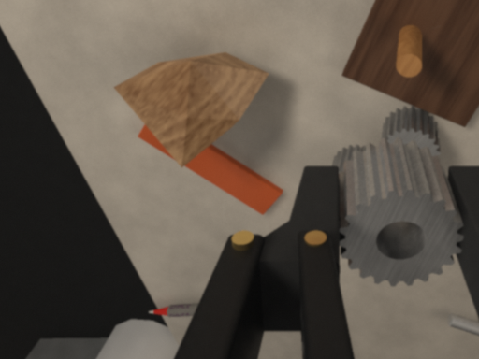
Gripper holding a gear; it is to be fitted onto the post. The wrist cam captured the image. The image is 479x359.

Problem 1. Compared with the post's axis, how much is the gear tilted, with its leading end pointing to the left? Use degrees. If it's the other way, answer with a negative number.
9
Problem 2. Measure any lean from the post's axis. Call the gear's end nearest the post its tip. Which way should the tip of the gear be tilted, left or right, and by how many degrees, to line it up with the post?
Right, 9 degrees
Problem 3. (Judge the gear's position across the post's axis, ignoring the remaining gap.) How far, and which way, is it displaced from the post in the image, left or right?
3 mm left
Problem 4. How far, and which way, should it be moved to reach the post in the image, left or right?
3 mm right
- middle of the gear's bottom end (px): (391, 183)
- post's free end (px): (408, 65)
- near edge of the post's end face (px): (409, 54)
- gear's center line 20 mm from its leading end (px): (399, 233)
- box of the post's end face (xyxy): [396, 54, 421, 77]
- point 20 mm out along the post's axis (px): (407, 88)
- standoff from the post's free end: 78 mm
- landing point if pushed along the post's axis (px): (400, 65)
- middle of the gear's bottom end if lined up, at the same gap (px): (403, 184)
